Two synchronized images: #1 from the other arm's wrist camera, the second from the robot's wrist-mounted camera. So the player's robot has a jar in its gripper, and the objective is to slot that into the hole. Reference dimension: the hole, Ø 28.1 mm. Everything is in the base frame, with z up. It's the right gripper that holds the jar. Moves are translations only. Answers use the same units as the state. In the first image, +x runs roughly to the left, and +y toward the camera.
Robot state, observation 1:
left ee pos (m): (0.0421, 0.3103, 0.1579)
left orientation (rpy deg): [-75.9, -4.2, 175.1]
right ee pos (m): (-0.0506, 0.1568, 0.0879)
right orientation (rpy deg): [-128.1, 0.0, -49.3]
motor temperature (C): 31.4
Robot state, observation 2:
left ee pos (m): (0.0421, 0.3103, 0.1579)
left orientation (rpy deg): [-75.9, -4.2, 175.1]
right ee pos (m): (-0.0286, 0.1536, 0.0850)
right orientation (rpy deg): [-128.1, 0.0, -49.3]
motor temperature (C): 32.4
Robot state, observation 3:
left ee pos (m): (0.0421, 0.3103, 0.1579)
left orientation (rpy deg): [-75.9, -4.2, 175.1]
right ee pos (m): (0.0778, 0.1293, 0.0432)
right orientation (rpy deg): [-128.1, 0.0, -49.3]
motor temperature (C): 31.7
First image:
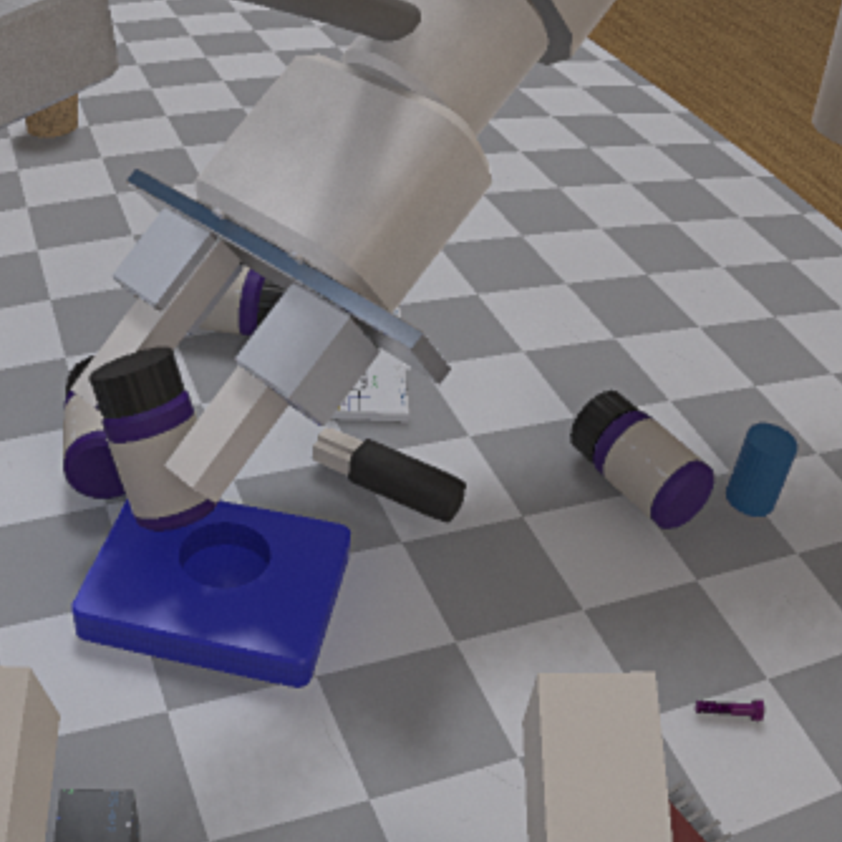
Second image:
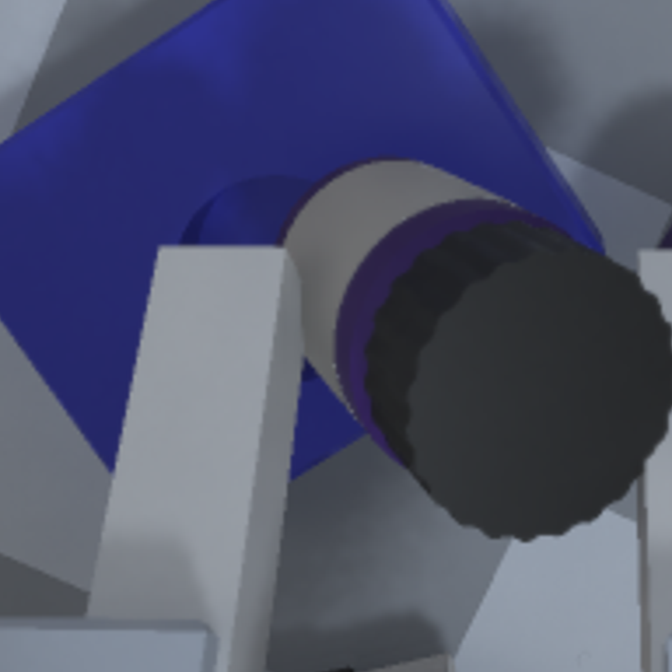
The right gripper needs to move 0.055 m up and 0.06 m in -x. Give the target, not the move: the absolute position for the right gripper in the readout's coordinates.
(0.0178, 0.1293, 0.0982)
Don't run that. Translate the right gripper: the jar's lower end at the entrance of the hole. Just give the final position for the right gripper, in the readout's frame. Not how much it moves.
(0.0646, 0.1370, 0.0334)
